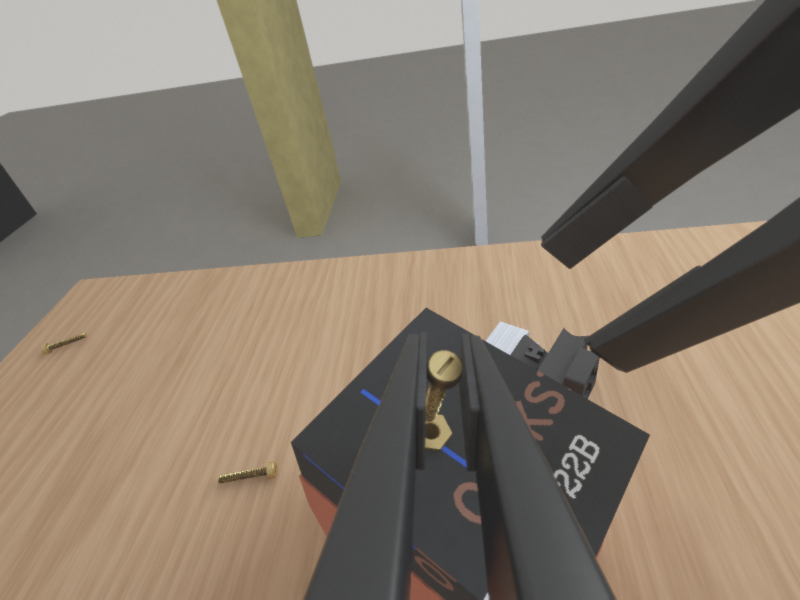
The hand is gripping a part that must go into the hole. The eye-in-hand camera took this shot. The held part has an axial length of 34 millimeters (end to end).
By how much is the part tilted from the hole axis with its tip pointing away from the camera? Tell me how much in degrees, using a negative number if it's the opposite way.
+7.9

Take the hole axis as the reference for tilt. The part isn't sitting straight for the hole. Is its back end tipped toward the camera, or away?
Toward

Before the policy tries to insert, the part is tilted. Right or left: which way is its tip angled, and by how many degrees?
Left, 4.9 degrees

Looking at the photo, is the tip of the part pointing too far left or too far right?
It's pointing too far left.

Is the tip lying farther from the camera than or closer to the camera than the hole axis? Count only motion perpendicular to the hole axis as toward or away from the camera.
Closer

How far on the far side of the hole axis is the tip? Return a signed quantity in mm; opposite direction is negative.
-1.0

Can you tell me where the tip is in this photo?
(428, 414)

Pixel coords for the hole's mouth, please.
(430, 430)

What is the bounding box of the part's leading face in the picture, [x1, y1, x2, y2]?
[421, 407, 436, 421]

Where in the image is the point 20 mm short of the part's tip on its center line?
(437, 388)

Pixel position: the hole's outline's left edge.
(421, 429)

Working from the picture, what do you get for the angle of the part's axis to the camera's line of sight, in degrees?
22.1

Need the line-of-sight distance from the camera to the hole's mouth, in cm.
16.5 cm

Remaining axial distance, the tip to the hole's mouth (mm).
11.8 mm

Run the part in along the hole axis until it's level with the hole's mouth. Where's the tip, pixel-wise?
(426, 432)

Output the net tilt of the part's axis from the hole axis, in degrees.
9.3
